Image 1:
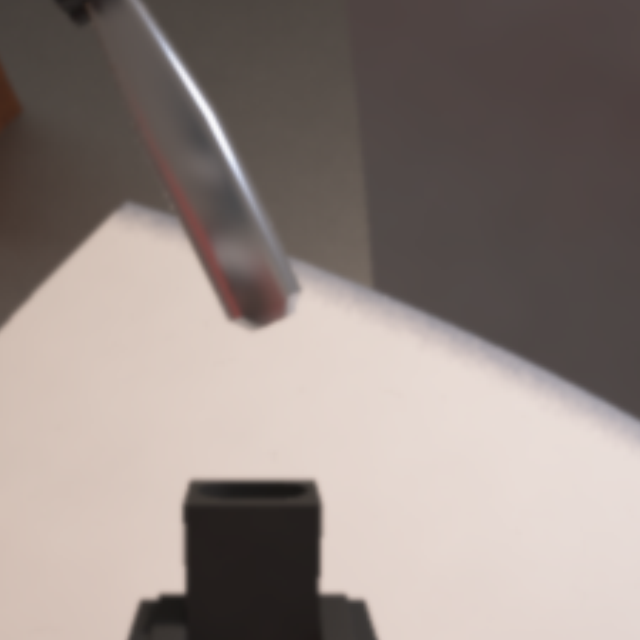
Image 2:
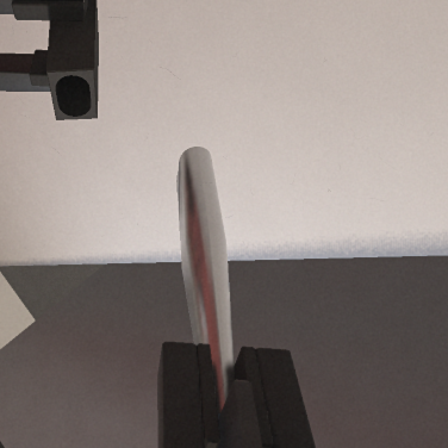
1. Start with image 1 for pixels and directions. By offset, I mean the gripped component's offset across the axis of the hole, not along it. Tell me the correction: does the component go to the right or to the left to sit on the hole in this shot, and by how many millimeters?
To the left, 3.5 millimeters
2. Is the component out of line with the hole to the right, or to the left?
right
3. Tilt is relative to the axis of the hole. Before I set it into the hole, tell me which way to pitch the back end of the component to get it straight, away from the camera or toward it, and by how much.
Away from the camera by 4°
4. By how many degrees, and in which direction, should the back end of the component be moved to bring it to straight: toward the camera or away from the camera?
4°, away from the camera
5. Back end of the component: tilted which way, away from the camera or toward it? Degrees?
Toward the camera, 4°
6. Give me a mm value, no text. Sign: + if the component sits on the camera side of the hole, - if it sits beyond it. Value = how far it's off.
-39.1
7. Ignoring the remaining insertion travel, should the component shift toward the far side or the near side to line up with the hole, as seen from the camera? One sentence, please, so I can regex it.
It should shift toward the near side.
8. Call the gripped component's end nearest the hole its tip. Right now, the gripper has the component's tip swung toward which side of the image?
Right
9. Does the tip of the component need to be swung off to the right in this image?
No.
